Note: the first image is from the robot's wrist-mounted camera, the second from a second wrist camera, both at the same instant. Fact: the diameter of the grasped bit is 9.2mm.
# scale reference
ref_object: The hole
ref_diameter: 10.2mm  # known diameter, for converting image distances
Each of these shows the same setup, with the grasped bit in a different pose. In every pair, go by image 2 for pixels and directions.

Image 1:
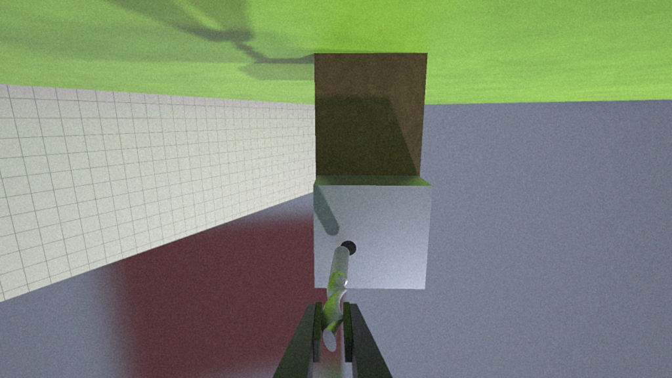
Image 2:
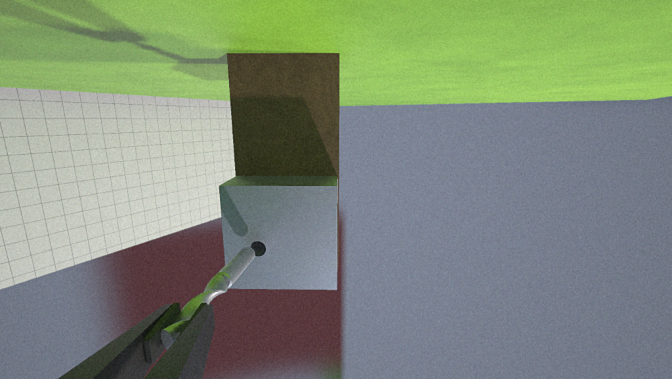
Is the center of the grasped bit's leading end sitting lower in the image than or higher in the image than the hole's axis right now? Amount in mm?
0.2 mm higher
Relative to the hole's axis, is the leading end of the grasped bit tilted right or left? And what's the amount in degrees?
3° right
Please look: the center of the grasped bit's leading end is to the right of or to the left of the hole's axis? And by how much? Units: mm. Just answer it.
3.9 mm left
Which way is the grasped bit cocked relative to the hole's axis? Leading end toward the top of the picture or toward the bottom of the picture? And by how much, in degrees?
2° down
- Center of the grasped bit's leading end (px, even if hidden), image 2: (248,253)
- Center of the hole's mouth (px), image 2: (257,248)
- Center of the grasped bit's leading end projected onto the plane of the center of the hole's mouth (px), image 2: (251,248)

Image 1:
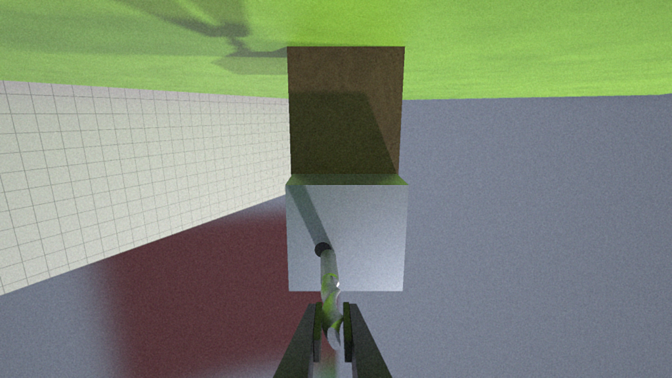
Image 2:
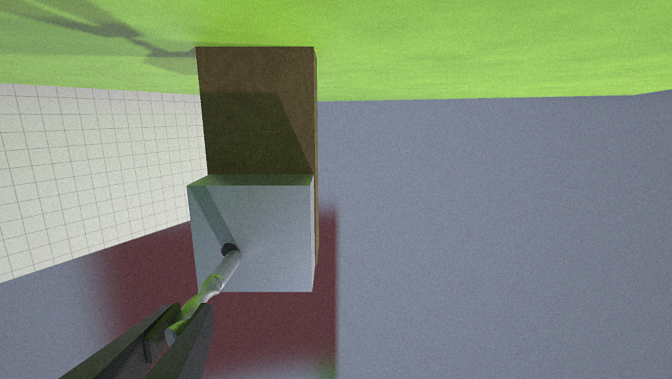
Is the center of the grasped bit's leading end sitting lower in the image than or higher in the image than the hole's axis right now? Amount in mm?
3.8 mm lower
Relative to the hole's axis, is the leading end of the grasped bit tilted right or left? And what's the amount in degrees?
2° left
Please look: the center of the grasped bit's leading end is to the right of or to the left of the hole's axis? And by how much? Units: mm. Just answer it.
3.2 mm right
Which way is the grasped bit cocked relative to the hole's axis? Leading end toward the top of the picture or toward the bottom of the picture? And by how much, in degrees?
5° down
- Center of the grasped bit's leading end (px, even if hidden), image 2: (234,256)
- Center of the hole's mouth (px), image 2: (229,250)
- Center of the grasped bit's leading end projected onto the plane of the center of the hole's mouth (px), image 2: (234,256)
